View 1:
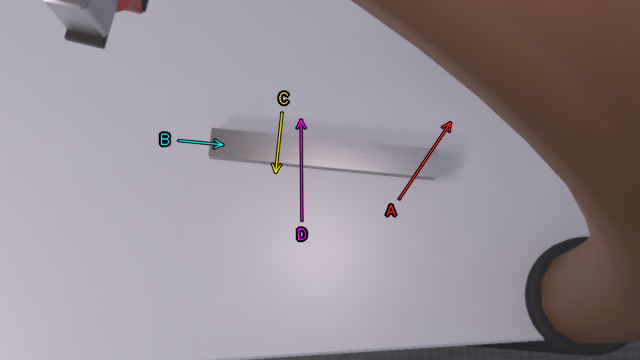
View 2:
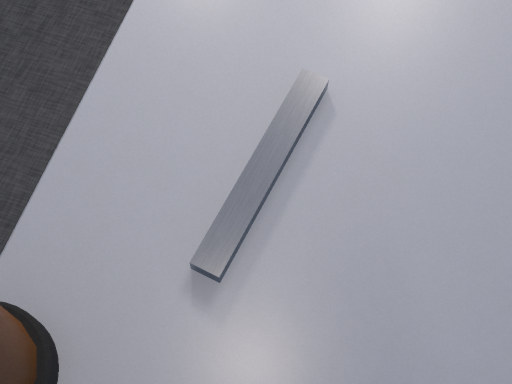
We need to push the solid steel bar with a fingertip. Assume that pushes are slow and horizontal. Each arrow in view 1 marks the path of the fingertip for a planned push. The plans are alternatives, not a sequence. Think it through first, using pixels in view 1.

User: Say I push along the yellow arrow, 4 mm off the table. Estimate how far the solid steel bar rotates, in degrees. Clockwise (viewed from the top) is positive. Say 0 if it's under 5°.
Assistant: Center of mass: (323, 154)
Path: (282, 112) to (275, 172)
Looking along the push, its line passes 36 mm right of the center of mass.
Pushing on the right turns it counterclockwise.
Answer: -24

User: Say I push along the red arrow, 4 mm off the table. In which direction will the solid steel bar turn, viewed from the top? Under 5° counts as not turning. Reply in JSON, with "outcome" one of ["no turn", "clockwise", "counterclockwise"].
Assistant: Center of mass: (323, 154)
Path: (399, 199) to (450, 122)
Looking along the push, its line passes 69 mm right of the center of mass.
Pushing on the right turns it counterclockwise.
Answer: {"outcome": "counterclockwise"}
